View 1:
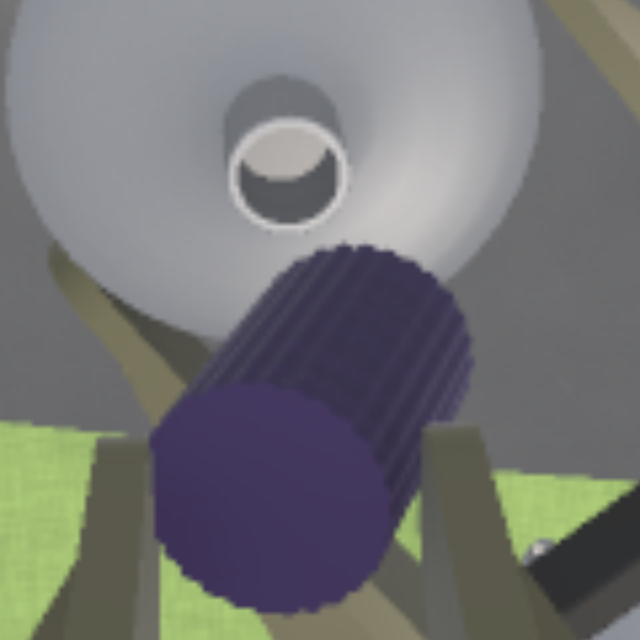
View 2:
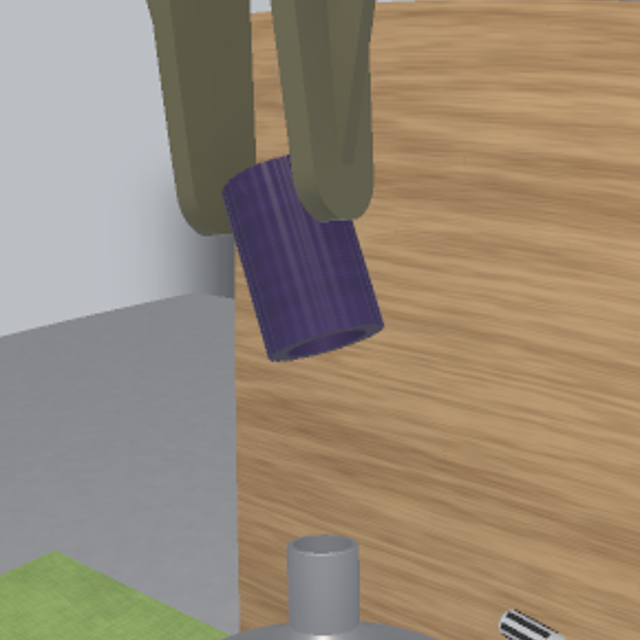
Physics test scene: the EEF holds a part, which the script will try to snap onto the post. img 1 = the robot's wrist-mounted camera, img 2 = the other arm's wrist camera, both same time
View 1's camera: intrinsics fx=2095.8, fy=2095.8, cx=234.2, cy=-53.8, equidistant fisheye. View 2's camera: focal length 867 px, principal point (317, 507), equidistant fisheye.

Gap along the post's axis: 32.6 mm
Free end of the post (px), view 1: (288, 176)

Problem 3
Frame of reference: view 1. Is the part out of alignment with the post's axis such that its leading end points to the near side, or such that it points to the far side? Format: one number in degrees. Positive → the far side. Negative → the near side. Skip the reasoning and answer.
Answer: 4

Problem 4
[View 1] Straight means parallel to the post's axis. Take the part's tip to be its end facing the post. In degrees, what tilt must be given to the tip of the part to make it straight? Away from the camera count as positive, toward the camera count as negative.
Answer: -4°
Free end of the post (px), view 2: (322, 543)
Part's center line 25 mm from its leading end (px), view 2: (282, 192)

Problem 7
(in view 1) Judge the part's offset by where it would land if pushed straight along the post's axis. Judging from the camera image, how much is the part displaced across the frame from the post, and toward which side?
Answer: 3.5 mm toward the right

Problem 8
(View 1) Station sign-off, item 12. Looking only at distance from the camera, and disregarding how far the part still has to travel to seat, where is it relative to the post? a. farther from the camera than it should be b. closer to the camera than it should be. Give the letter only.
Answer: a

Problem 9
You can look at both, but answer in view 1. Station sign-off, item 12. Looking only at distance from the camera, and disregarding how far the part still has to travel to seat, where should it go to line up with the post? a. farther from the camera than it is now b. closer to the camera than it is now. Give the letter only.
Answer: b
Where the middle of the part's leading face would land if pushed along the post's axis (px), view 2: (330, 553)
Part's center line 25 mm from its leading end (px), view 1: (273, 487)

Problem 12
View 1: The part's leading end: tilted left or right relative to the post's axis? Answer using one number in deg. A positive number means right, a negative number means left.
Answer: 19

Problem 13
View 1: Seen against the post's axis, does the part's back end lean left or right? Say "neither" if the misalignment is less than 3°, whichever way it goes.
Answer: Left
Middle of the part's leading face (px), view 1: (362, 349)
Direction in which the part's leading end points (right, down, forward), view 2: [0.27, 0.96, 0.02]
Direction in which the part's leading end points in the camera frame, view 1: [0.30, -0.21, 0.93]
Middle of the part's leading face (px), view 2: (326, 343)
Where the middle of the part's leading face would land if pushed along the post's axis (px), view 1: (333, 210)
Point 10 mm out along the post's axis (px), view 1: (294, 212)

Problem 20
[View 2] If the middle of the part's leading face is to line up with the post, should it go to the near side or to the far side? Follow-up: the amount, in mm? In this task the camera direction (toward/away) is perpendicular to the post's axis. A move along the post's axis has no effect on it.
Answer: Far side, 5.4 mm

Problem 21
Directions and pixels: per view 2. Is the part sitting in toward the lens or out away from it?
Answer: in

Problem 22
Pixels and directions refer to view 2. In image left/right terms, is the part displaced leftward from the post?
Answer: No

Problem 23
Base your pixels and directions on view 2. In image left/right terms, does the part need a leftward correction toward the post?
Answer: Yes
